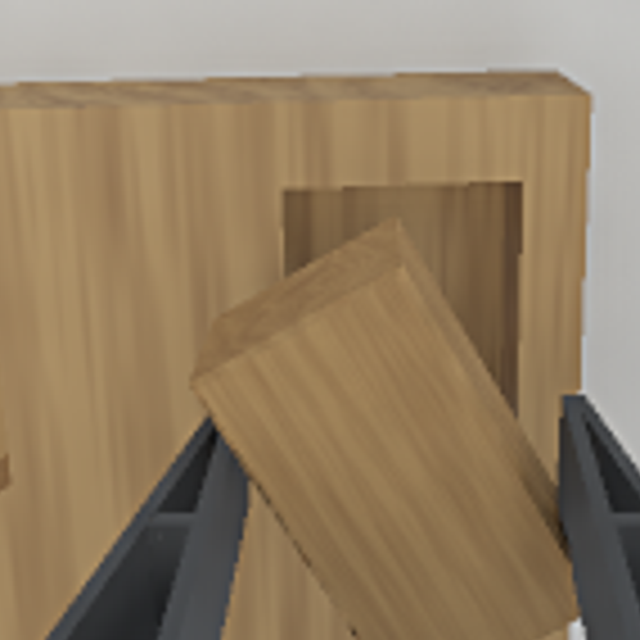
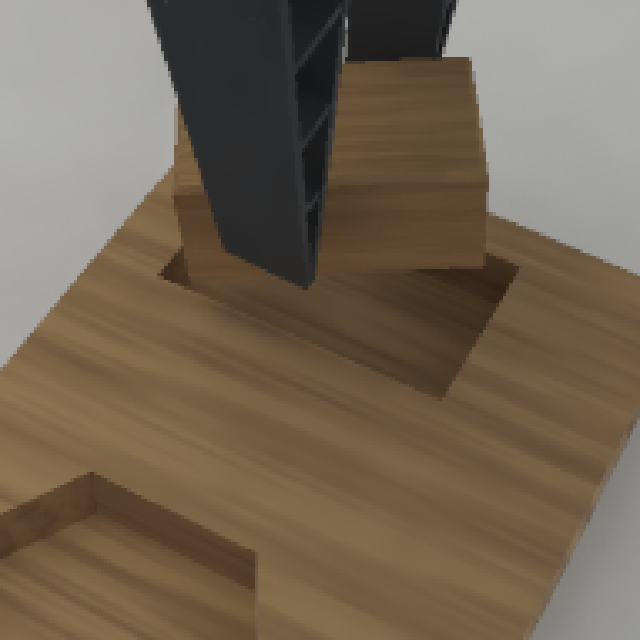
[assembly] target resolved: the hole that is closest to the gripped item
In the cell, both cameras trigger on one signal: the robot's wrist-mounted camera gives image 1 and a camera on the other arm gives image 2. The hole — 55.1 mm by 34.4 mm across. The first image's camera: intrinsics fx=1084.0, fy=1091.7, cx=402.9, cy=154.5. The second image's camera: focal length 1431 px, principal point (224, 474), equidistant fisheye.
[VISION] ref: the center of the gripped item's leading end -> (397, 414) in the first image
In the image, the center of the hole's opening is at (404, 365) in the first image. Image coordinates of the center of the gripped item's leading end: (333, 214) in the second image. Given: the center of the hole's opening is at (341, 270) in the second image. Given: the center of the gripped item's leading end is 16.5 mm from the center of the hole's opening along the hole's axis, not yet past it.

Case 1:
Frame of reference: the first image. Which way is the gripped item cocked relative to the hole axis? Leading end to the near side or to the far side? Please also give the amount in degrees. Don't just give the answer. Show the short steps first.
If it were straight, the gripped item would be seen about 28° from end-on
It's seen about 25° from end-on
Its tail end leans 28 - 25 = 3° to the near side, so its leading end points to the far side
Final answer: 3 degrees to the far side
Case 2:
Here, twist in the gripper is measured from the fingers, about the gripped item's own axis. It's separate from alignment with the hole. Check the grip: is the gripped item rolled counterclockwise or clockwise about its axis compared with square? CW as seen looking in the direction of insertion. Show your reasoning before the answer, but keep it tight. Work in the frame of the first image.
Across its leading end, its midline runs from (315, 460) to (479, 369)
Square in the fingers, that would run from (302, 416) to (491, 413)
So it's rolled about 30° counterclockwise
Final answer: counterclockwise
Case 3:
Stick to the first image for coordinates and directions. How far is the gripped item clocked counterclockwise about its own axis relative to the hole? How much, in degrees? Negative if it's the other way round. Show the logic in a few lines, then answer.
Across its leading end, its midline runs from (315, 460) to (479, 369)
Matched to the hole, that would run from (302, 416) to (491, 412)
So it's rolled about 29° counterclockwise
Final answer: 29
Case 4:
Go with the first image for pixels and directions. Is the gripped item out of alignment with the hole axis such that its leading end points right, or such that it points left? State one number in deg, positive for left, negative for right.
-4
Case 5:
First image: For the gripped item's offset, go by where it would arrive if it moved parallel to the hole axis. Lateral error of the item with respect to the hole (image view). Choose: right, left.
Left
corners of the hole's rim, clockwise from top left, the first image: (281, 189), (523, 180), (514, 523), (292, 540)
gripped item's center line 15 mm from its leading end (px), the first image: (400, 469)
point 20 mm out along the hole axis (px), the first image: (423, 432)
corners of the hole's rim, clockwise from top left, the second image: (253, 157), (520, 267), (441, 401), (157, 276)
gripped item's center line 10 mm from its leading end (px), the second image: (330, 173)
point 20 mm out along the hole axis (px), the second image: (347, 190)
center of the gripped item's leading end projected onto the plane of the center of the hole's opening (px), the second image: (329, 279)
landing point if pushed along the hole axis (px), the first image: (384, 361)
